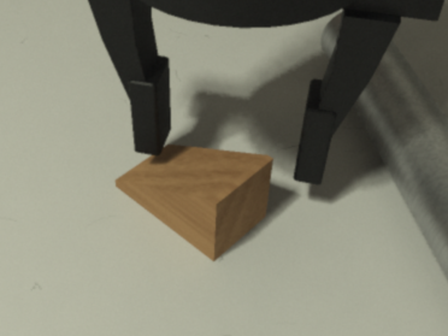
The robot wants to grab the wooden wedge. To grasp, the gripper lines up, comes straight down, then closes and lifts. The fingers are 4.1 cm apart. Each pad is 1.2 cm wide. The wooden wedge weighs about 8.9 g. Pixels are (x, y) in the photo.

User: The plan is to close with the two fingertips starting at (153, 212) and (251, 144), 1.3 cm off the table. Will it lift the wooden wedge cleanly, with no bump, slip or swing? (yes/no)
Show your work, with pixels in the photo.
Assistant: Way in: clear.
The fingers overlap it by 0.8 cm from their tips.
Width at the pads: 2.3 cm
Once gripped, the pads press on it head-on.
Weight: about 8.9 g
Center of mass: (202, 191), 0.1 cm horizontally from the middle of where it's gripped
The pads can hold that.
Answer: yes
